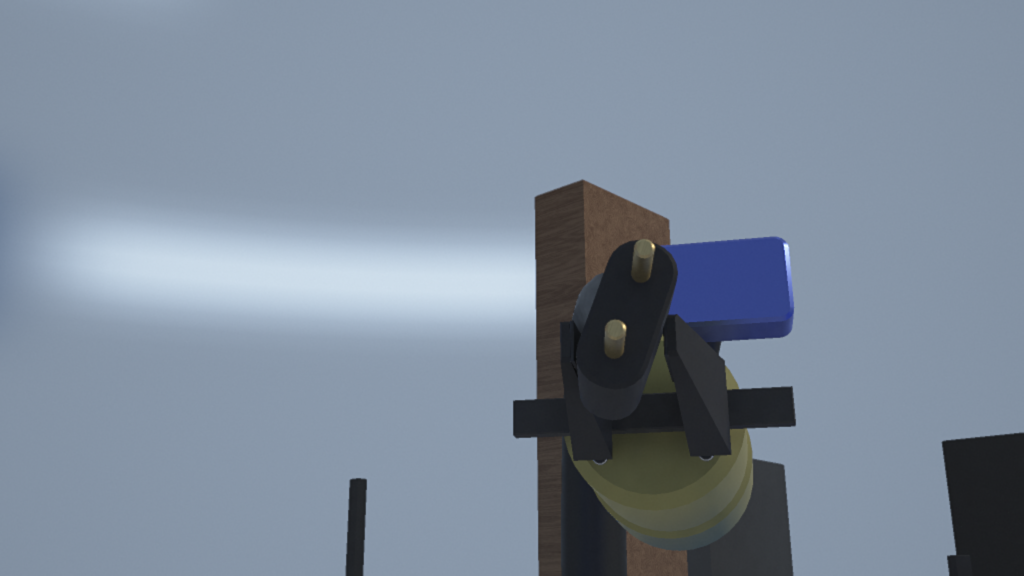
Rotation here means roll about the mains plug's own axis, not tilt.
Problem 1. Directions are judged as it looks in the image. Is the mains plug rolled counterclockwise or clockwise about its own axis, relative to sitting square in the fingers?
clockwise
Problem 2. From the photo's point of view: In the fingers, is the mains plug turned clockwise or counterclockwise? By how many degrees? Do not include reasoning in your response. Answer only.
clockwise, 21.1 degrees
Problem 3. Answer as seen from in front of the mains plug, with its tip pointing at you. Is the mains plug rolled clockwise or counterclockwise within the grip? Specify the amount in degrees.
clockwise, 21.1 degrees
